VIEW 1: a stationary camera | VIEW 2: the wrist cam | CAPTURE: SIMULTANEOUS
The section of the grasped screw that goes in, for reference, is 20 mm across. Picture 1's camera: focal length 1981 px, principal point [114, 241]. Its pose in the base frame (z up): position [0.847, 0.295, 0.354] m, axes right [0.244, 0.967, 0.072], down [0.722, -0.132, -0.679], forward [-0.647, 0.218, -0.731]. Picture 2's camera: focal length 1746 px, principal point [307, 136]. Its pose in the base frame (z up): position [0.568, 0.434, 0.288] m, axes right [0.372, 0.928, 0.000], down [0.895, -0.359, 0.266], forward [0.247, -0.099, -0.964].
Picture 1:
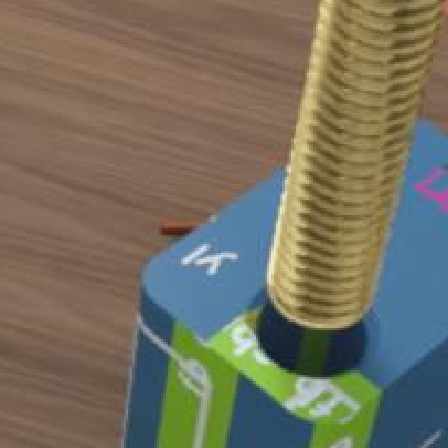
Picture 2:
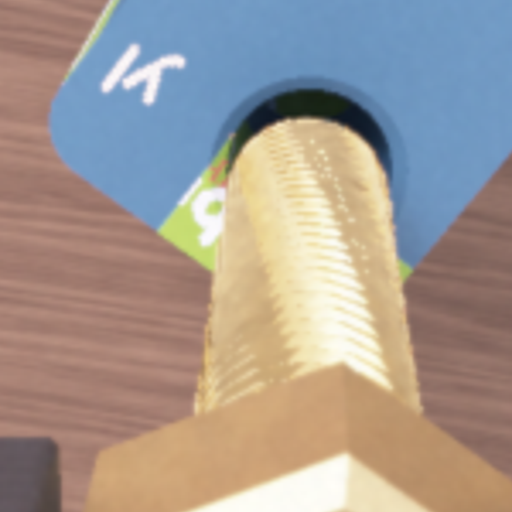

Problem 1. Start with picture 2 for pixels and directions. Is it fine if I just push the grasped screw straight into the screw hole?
Yes. It's lined up and straight, so slide it straight in.

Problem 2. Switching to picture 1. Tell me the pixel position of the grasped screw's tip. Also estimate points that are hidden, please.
[319, 292]

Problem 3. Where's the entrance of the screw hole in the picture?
[313, 326]

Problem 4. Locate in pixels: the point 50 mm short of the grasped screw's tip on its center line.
[363, 92]

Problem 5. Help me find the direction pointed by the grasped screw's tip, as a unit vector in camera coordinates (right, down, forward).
[-0.07, 0.68, 0.73]

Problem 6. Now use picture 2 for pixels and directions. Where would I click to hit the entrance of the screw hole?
[309, 173]

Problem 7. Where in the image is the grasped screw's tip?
[307, 192]

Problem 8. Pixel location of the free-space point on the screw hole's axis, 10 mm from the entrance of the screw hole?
[309, 197]

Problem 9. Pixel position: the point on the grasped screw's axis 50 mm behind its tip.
[307, 349]

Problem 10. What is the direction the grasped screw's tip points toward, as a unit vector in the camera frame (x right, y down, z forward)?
[0.00, -0.27, 0.96]

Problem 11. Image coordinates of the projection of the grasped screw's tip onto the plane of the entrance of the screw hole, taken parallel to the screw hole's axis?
[307, 171]

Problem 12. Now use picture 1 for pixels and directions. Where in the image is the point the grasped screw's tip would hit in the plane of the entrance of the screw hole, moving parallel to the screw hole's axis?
[311, 325]

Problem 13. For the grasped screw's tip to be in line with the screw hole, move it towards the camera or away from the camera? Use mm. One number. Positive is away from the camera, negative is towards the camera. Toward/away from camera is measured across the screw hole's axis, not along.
-0.3
